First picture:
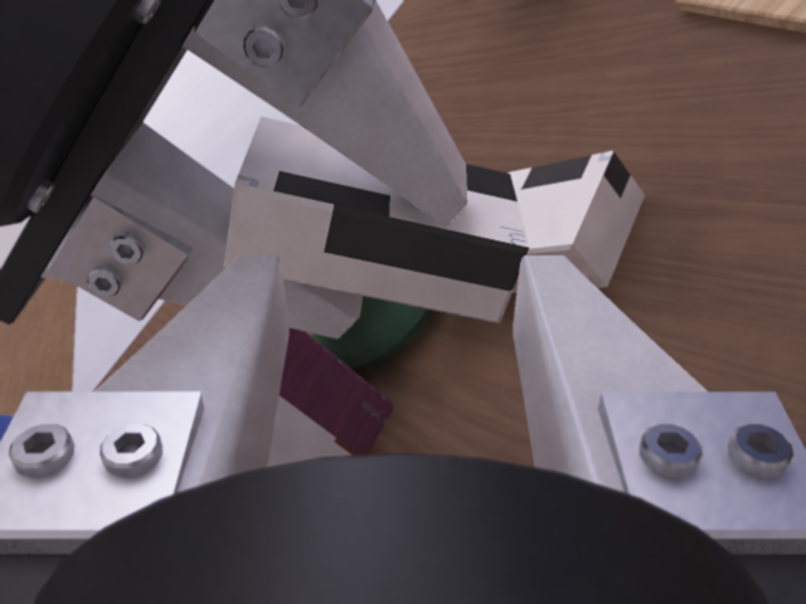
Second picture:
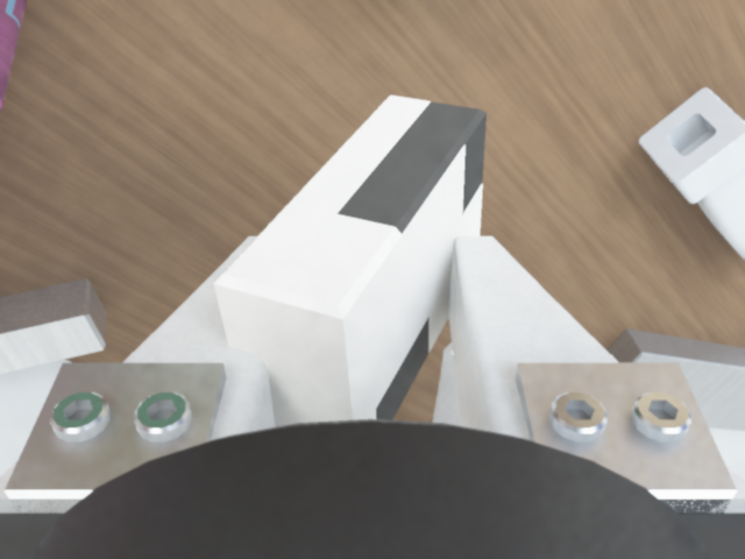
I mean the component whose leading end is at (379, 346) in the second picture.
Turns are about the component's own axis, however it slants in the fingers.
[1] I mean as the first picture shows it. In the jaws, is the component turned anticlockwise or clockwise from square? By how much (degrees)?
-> anticlockwise, 24 degrees
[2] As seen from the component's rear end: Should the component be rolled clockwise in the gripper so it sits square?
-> no
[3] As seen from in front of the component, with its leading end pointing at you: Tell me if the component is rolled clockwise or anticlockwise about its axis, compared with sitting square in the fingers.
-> anticlockwise
